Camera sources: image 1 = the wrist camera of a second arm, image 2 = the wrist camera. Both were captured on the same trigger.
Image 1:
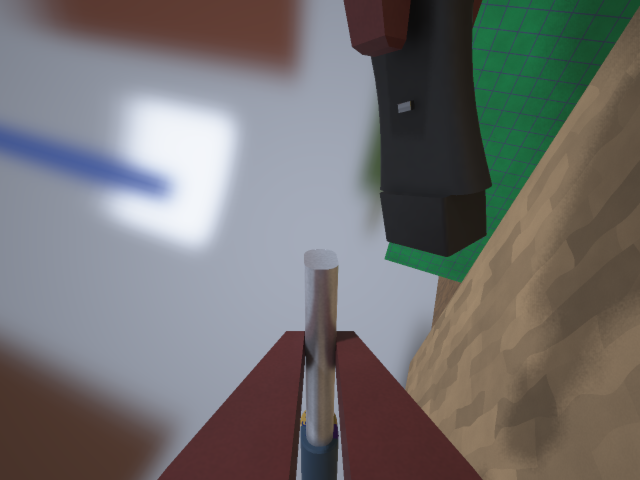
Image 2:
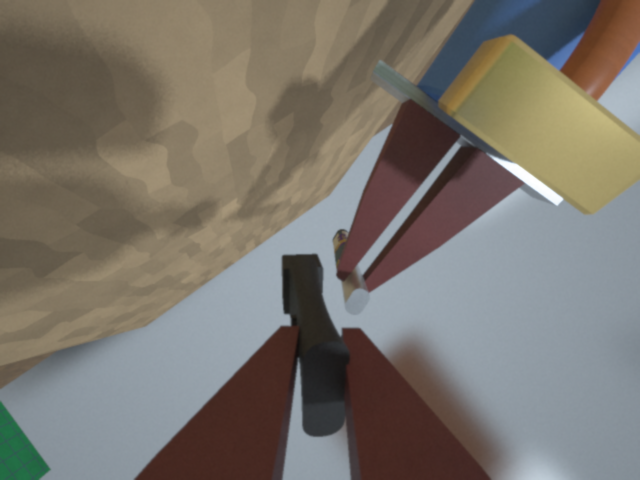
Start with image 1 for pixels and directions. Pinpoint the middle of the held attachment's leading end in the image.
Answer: (433, 238)
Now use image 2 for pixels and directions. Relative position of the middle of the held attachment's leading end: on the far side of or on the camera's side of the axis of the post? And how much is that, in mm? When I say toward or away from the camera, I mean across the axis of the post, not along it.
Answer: camera's side, 17.3 mm
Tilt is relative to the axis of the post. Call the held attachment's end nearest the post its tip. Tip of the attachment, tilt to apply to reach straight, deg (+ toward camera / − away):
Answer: -7.8°
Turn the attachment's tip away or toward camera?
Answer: away
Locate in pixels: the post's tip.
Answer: (357, 302)
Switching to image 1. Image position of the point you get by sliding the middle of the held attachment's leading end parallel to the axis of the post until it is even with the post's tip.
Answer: (430, 256)
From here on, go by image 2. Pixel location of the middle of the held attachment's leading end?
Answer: (299, 275)
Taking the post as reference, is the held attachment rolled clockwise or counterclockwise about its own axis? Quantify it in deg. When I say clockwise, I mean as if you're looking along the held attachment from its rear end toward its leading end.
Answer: counterclockwise, 28.8°
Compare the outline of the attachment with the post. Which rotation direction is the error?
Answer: Counterclockwise
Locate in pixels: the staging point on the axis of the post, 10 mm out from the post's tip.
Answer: (359, 310)
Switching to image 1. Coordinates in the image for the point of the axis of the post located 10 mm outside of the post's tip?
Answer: (321, 225)
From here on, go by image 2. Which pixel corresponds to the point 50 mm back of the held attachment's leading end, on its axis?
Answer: (314, 344)
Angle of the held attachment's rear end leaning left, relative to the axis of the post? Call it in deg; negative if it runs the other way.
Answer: -9.7
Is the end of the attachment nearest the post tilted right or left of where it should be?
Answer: left
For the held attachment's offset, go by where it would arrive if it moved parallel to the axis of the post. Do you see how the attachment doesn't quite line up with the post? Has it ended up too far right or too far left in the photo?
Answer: It's ended up too far left.
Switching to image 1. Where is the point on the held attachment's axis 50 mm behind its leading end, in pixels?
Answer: (415, 42)
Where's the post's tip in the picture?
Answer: (320, 258)
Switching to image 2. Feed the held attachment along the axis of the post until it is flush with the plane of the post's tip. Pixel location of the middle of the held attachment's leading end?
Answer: (300, 271)
